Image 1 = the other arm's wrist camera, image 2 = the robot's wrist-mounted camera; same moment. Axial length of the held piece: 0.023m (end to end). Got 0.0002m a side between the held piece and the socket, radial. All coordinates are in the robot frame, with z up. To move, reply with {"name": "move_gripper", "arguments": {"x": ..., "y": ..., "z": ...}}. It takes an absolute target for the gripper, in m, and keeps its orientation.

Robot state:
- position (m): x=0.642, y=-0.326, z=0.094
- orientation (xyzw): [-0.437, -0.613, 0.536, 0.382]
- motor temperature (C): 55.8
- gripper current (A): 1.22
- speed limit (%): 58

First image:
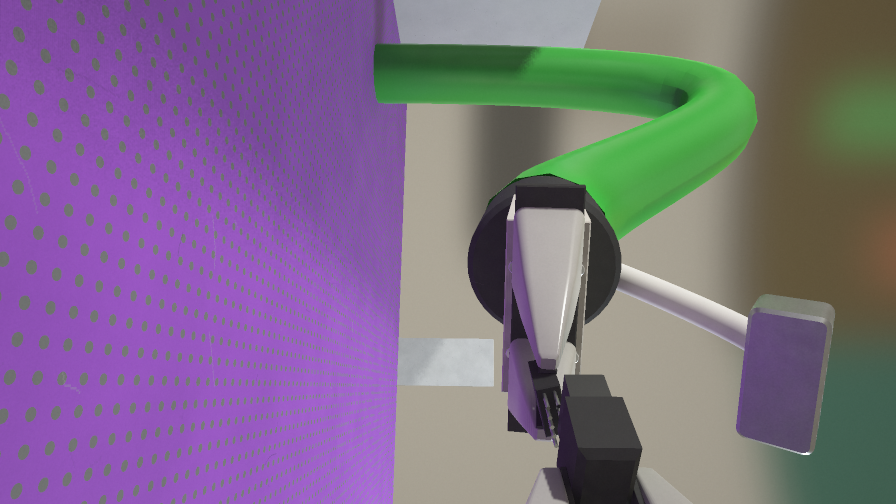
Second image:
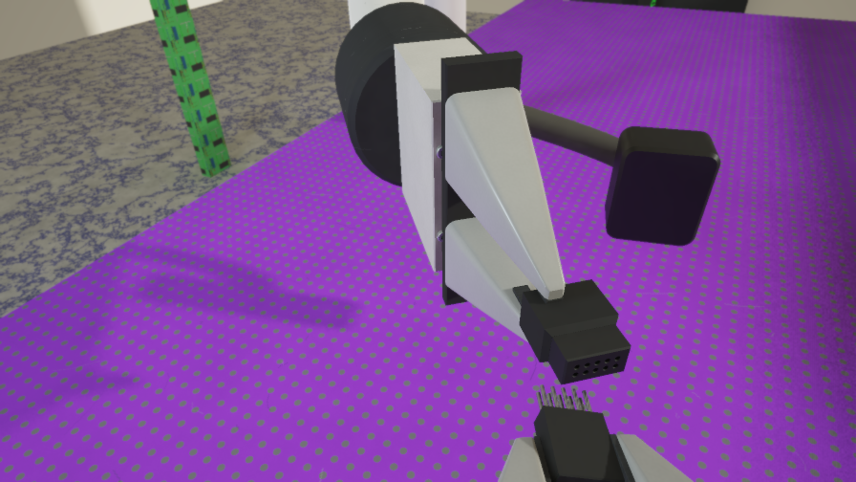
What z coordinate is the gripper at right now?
0.094
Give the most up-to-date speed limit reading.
58%
